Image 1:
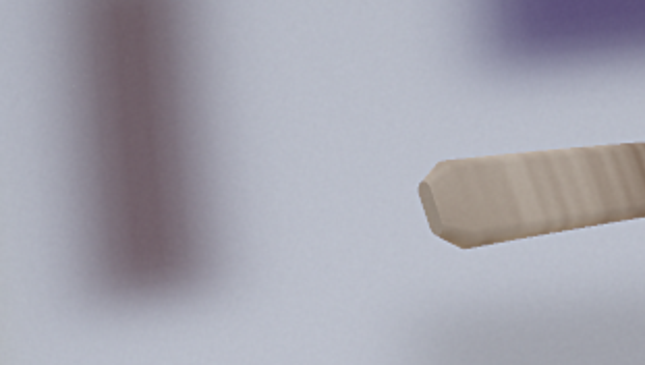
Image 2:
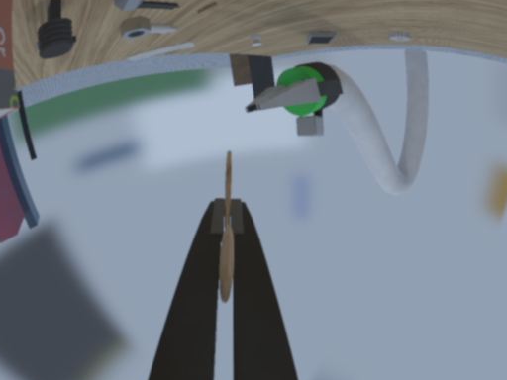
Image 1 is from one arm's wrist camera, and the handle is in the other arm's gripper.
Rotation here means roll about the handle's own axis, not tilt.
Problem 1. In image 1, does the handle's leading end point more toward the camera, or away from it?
Toward
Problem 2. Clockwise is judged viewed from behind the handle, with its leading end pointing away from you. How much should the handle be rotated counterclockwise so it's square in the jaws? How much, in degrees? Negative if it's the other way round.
4.6
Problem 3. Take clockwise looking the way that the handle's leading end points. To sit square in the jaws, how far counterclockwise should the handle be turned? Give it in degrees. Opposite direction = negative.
4.6
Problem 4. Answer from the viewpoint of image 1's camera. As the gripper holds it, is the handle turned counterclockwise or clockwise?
Counterclockwise
